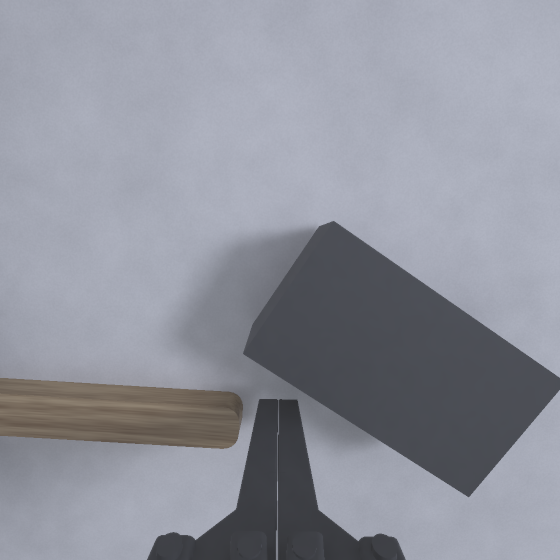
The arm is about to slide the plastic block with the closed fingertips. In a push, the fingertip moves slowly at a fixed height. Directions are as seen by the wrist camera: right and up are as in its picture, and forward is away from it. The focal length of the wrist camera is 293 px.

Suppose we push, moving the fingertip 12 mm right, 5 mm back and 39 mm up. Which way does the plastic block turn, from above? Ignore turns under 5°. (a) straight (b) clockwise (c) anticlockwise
b

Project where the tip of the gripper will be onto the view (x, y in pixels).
[309, 318]

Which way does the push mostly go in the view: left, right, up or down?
up
